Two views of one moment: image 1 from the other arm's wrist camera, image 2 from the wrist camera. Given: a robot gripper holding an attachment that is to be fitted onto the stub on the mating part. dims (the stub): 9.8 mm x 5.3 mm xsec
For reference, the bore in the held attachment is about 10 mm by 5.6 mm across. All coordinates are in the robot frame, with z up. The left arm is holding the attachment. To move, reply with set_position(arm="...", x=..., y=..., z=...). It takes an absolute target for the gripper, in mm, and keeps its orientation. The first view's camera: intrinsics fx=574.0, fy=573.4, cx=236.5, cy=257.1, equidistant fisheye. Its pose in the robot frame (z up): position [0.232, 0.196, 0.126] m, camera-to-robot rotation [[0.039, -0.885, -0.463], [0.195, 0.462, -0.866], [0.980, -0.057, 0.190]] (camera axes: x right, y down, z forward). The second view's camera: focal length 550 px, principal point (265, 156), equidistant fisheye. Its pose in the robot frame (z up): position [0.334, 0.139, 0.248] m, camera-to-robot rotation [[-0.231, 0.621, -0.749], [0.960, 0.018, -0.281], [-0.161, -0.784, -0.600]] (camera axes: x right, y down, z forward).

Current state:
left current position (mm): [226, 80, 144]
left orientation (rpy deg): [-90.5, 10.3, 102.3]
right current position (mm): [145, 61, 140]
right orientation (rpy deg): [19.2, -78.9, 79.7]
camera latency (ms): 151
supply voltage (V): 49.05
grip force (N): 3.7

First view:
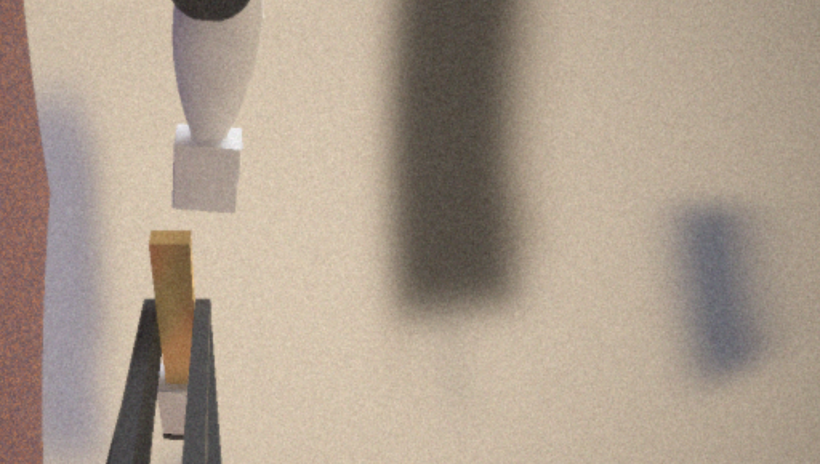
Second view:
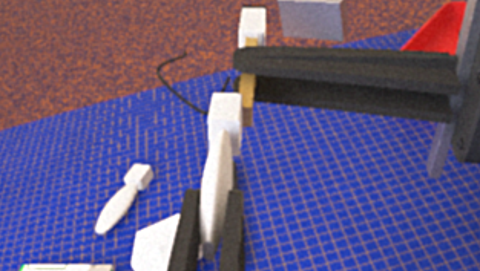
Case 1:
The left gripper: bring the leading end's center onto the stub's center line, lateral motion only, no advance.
set_position(arm="left", x=225, y=84, z=135)
